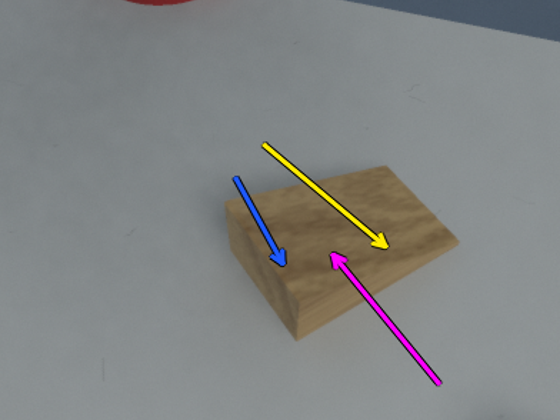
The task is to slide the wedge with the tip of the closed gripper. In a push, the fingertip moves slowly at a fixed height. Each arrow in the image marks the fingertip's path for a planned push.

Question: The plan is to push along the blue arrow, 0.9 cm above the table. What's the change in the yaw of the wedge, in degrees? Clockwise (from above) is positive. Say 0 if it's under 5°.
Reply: -31
